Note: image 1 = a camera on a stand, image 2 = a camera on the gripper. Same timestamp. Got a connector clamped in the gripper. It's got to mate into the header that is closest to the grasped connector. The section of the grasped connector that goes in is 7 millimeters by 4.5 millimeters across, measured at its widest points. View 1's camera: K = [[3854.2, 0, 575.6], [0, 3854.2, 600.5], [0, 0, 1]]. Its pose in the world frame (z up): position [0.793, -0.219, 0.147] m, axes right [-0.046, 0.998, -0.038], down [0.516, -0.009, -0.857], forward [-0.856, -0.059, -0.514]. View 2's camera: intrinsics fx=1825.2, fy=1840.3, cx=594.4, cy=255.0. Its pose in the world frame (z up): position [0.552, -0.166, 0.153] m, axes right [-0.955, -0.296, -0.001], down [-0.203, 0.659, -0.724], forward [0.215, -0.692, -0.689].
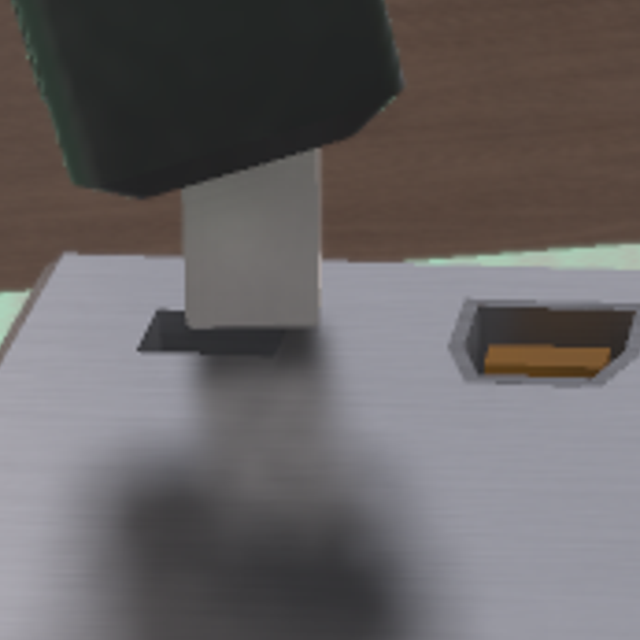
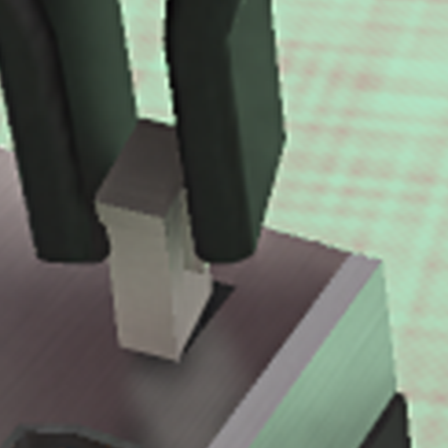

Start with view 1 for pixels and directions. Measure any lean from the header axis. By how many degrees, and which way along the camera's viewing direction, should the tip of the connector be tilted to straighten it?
7° away from the camera
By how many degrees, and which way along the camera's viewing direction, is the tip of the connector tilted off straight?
7° toward the camera
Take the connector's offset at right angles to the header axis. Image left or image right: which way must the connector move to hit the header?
Image left
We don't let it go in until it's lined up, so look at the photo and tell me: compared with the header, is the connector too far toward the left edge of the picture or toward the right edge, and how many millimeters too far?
Toward the right edge, 2 mm
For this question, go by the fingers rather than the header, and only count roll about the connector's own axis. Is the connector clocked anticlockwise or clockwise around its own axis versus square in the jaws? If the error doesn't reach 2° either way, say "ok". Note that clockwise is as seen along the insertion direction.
clockwise
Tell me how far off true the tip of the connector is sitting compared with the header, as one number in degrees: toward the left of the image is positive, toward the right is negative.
4°
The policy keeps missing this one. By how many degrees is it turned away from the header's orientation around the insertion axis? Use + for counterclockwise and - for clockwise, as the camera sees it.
10°
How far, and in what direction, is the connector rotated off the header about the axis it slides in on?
10 degrees counterclockwise
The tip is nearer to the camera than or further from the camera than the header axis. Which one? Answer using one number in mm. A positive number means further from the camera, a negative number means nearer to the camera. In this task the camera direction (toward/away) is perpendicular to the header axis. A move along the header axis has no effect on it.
0
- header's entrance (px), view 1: (214, 332)
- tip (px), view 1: (254, 316)
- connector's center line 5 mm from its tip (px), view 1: (252, 225)
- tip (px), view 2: (166, 320)
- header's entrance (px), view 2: (182, 310)
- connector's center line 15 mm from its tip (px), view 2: (153, 181)
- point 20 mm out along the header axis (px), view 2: (137, 104)
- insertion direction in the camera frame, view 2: [0.00, 0.72, 0.69]
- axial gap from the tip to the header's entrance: 1 mm
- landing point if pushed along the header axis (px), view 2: (168, 330)
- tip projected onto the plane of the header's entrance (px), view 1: (256, 332)
